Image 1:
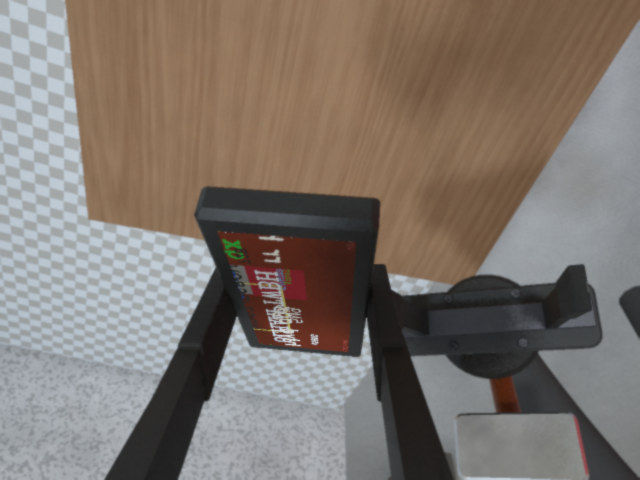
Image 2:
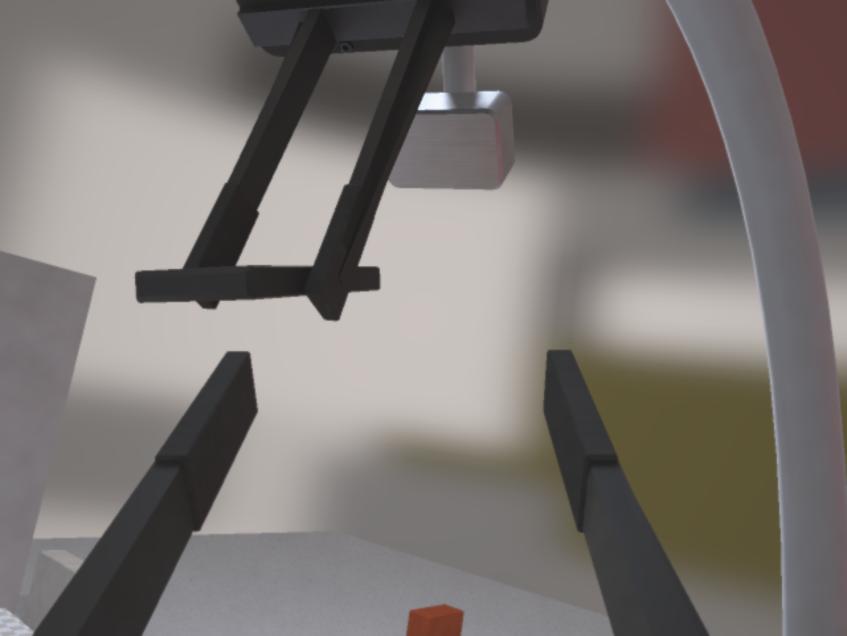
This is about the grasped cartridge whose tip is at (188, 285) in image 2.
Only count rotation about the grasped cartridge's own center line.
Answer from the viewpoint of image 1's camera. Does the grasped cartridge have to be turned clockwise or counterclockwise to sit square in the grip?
counterclockwise

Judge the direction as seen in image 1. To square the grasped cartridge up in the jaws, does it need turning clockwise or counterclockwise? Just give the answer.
counterclockwise

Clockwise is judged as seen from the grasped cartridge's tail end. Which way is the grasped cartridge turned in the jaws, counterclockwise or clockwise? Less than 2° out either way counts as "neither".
clockwise

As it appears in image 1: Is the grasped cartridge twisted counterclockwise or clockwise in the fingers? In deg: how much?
5.6° clockwise
